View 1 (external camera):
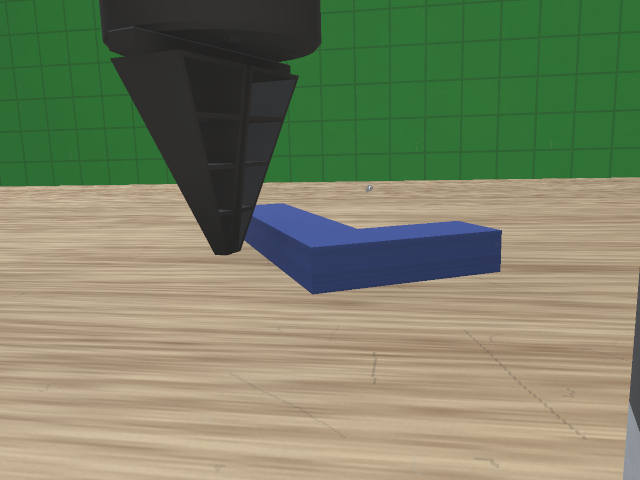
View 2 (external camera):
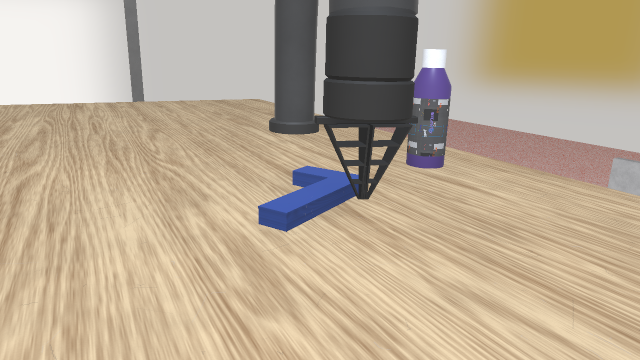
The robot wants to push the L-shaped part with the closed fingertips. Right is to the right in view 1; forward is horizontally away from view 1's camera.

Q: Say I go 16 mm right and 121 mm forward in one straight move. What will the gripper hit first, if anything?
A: The L-shaped part
